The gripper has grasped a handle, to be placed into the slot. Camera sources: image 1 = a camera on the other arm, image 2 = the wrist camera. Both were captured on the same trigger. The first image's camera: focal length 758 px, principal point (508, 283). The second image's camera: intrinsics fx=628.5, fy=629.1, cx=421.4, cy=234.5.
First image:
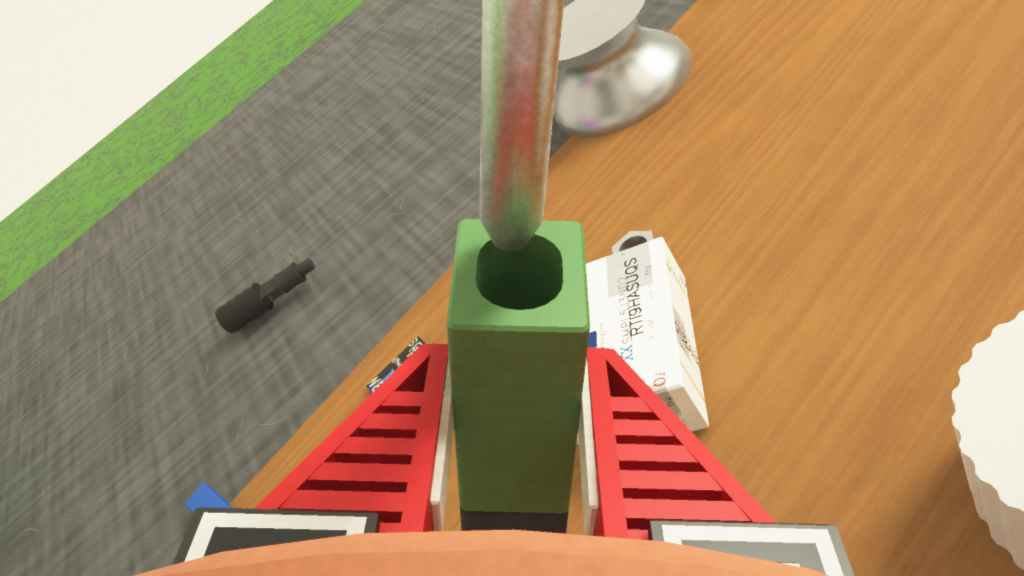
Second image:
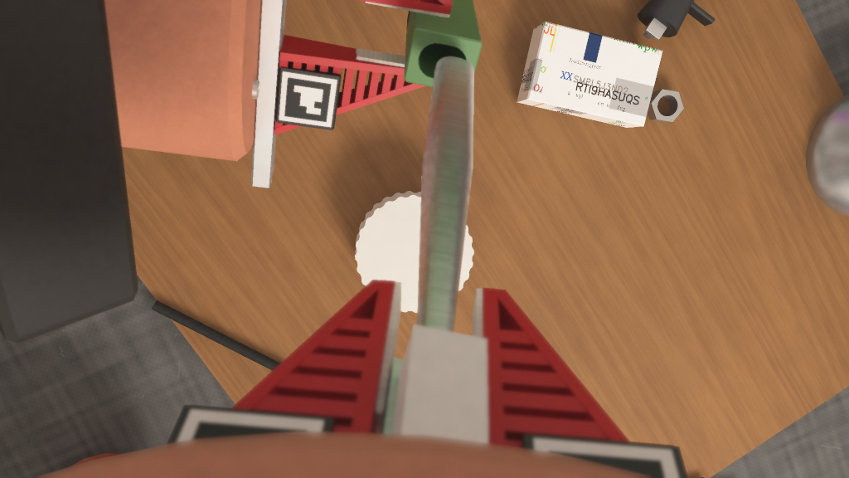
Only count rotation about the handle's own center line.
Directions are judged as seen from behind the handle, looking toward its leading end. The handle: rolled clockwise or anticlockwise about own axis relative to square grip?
clockwise
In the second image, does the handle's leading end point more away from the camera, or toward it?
away
